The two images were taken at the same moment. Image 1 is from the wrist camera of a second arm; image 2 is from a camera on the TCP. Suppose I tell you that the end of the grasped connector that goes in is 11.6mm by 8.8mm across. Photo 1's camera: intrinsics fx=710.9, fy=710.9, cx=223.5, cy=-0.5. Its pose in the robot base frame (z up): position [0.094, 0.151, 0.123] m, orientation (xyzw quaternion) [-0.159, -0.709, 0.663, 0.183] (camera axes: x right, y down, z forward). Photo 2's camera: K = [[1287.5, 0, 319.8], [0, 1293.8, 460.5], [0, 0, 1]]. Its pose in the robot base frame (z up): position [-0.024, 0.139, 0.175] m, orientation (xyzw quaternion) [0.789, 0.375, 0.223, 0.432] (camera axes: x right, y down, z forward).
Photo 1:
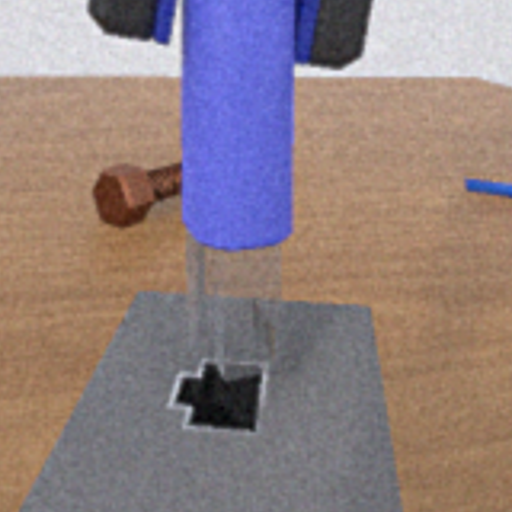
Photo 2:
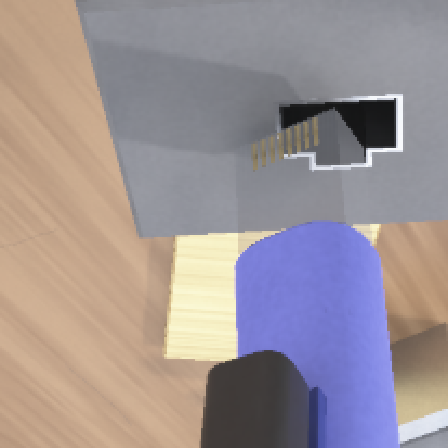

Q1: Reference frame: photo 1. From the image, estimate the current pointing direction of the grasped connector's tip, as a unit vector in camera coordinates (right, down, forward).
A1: [0.00, 1.00, 0.08]
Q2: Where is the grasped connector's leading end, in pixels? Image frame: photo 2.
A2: (299,147)
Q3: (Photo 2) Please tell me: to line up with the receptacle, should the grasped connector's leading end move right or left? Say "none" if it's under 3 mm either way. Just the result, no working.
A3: right
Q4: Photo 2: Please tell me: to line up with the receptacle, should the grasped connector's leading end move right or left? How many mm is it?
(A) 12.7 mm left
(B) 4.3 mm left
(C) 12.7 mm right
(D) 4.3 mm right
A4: D
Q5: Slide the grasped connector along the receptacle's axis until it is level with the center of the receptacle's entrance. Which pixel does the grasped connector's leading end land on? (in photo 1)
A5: (236,372)
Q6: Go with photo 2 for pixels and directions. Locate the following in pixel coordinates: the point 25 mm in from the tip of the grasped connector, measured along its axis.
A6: (313,347)
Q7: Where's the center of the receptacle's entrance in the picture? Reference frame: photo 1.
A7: (228,394)
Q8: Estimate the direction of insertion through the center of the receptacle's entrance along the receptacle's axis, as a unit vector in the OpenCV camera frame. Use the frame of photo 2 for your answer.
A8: [-0.03, -0.87, 0.49]
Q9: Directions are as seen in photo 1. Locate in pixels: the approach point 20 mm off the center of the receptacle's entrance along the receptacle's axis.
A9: (229,221)
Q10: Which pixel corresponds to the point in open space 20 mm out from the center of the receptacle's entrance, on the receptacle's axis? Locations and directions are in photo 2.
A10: (348,280)
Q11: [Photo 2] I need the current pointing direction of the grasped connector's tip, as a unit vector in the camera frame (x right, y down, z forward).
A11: [-0.06, -0.87, 0.49]
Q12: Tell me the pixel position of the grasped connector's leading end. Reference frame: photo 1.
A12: (236,348)
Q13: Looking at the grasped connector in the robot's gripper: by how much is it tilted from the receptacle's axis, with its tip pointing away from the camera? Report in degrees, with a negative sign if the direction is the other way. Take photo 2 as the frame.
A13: 0
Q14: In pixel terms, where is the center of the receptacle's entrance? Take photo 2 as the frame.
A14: (339,126)
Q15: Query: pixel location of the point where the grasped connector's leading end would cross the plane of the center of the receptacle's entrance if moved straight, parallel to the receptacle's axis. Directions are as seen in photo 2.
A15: (298,125)
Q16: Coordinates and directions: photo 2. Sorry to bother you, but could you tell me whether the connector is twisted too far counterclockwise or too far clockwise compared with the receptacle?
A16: Counterclockwise
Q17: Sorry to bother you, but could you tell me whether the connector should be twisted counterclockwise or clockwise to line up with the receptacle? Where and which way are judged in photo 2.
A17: Clockwise
